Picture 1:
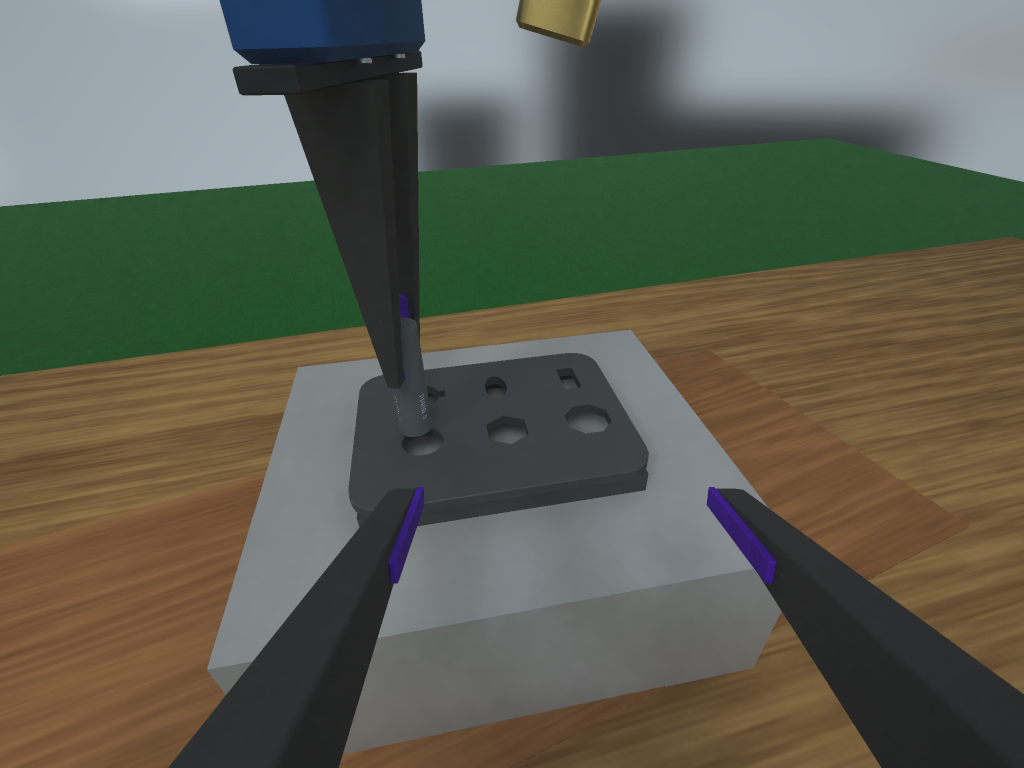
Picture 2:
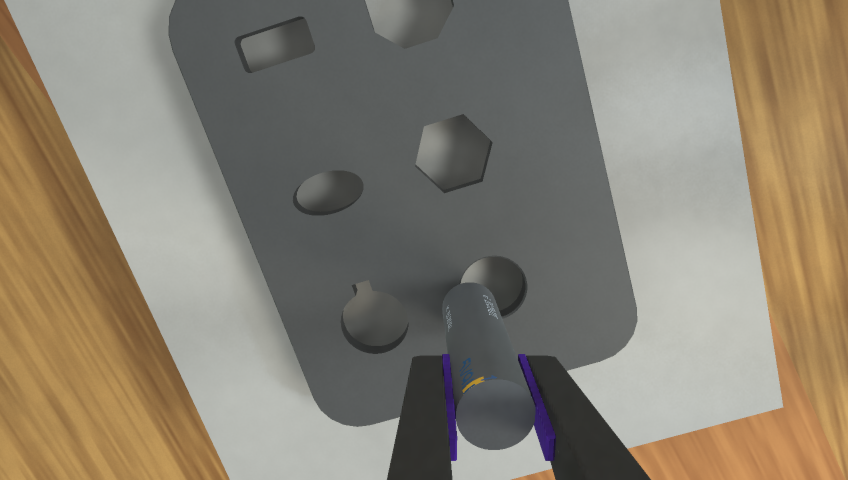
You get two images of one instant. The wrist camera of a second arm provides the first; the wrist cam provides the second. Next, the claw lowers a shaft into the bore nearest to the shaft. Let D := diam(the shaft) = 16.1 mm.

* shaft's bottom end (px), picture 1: (416, 426)
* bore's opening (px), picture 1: (422, 440)
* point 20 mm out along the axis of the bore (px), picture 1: (417, 408)
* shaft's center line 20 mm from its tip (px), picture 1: (410, 394)
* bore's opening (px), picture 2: (493, 288)
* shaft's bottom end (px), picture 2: (469, 307)
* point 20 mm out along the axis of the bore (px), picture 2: (502, 314)
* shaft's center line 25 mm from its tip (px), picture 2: (478, 345)
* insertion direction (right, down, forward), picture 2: [-0.01, -0.26, 0.96]
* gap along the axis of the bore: 2.8 mm
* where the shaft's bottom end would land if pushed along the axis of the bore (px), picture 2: (468, 304)
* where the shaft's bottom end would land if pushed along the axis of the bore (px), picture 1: (416, 430)
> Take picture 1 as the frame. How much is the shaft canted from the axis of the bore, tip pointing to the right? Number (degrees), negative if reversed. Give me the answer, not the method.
0
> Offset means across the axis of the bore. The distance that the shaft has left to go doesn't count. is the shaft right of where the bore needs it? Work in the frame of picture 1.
no
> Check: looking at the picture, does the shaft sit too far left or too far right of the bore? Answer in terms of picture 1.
Too far left
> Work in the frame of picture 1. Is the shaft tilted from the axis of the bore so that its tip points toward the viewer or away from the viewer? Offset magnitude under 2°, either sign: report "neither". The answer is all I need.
neither
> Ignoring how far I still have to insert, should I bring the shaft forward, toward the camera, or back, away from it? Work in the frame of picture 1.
I should bring it forward.
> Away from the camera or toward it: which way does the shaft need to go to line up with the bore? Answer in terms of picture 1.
toward
